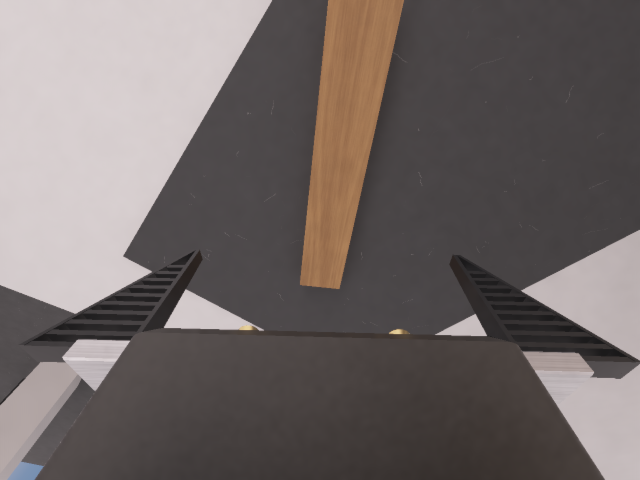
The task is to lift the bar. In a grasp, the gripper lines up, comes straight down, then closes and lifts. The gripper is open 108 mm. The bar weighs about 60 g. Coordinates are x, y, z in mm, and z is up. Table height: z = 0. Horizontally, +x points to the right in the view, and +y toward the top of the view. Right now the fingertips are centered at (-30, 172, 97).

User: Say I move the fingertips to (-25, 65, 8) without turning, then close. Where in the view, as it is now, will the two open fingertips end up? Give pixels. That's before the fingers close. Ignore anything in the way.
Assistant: (272, 284) and (387, 286)

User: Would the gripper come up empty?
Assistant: Yes.

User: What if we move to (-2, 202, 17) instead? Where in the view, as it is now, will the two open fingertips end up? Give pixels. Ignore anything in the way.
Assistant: (284, 135) and (462, 137)

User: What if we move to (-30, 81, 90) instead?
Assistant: (241, 356) and (407, 361)

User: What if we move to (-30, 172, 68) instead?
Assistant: (223, 219) and (429, 223)

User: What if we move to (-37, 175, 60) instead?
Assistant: (213, 206) and (412, 209)
